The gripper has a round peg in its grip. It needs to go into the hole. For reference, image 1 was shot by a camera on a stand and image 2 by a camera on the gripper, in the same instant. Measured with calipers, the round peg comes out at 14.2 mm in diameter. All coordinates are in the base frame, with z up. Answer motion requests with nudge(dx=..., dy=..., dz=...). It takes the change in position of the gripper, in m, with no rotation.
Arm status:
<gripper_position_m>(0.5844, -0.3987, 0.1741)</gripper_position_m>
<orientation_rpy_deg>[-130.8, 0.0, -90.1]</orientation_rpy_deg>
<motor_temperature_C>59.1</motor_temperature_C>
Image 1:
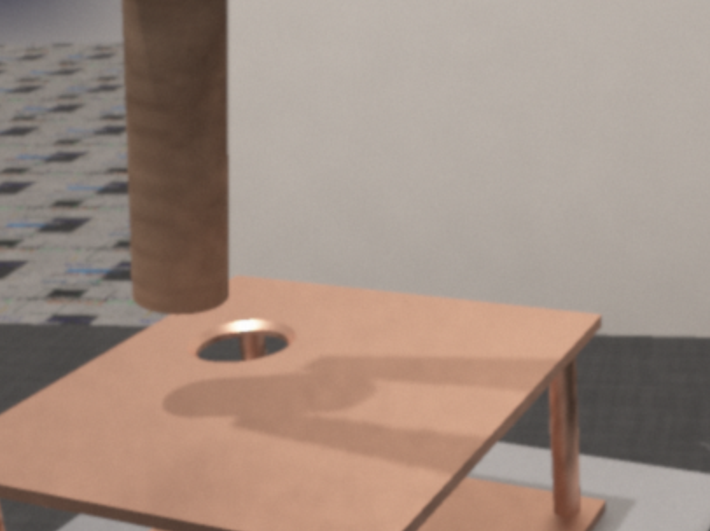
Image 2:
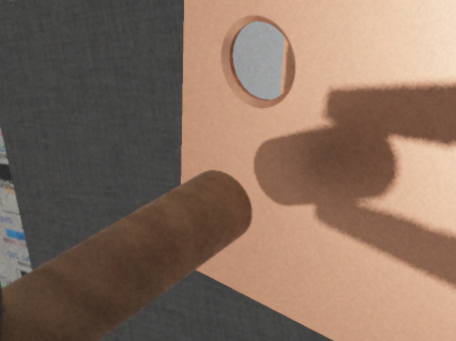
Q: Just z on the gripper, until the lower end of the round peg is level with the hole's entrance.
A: nudge(dx=0.0000, dy=0.0000, dz=-0.0177)
